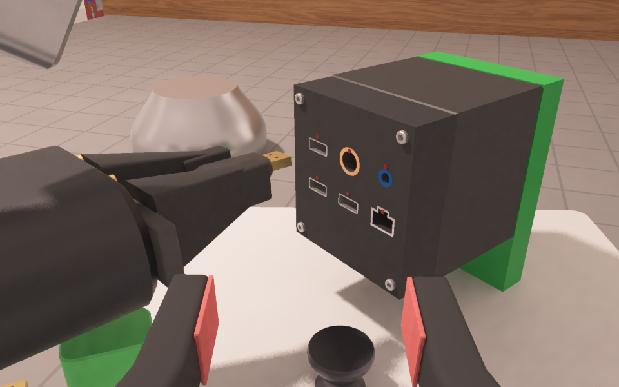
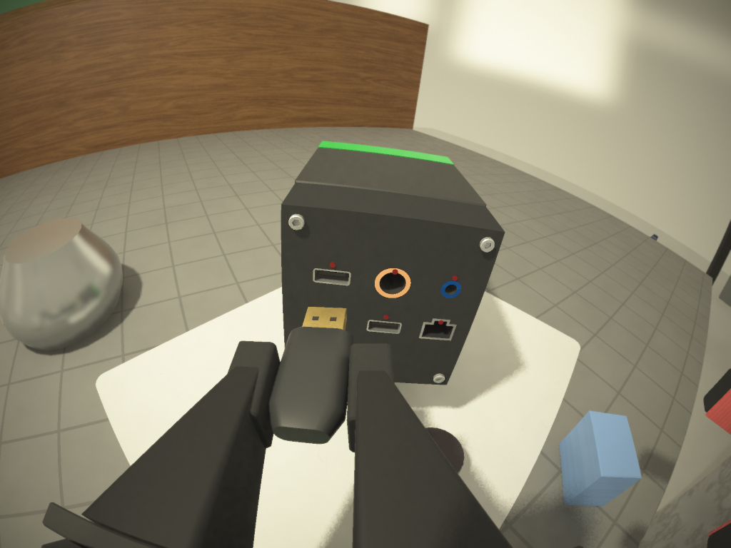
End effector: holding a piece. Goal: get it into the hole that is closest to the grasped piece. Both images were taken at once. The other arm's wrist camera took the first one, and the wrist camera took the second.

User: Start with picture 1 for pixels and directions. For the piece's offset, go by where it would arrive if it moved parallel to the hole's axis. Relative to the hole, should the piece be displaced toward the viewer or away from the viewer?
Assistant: Away from the viewer
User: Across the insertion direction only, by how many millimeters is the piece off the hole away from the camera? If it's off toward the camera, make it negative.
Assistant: -0.6 mm
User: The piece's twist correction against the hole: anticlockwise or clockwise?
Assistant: The twist correction is clockwise.
